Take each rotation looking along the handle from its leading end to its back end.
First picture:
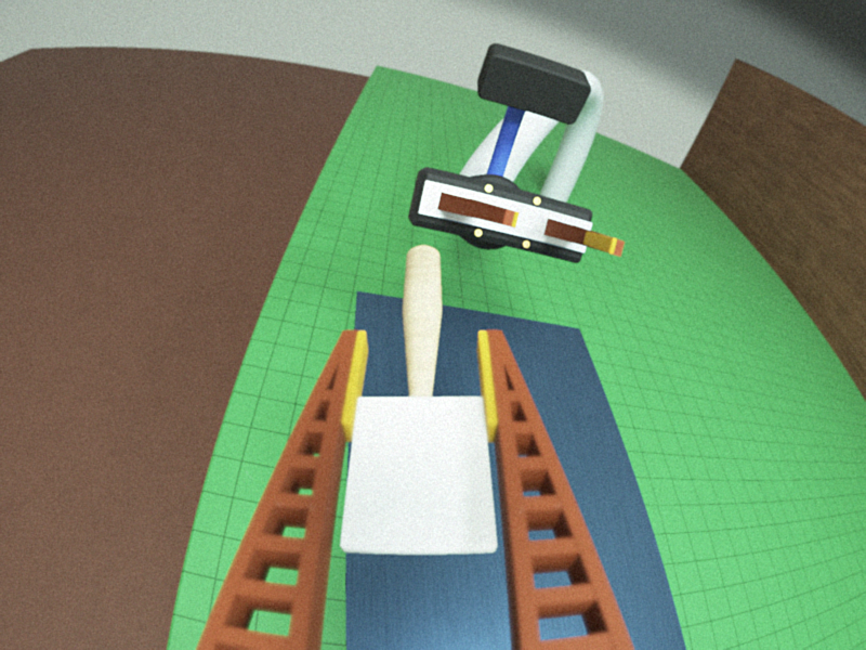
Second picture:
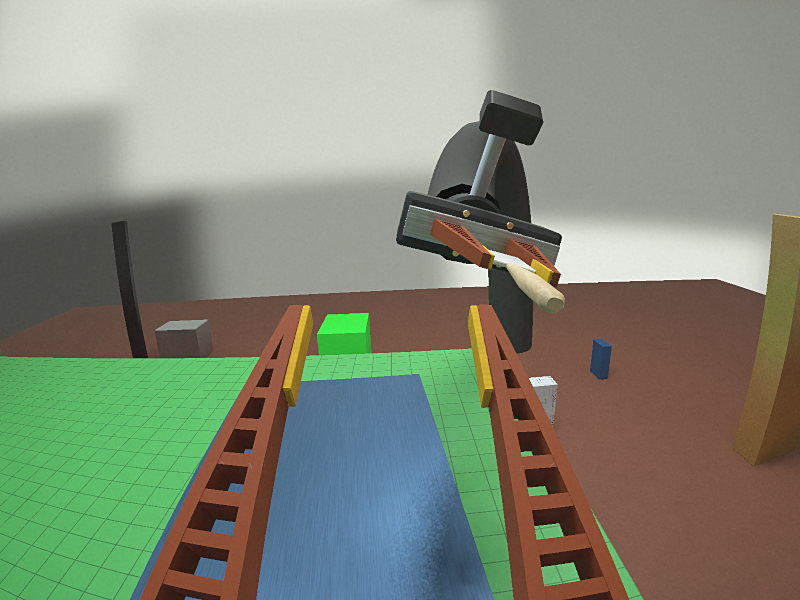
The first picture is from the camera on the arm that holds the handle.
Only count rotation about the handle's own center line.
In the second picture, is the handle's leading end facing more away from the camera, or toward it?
toward
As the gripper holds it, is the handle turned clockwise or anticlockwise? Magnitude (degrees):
0°
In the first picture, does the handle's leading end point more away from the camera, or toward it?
away
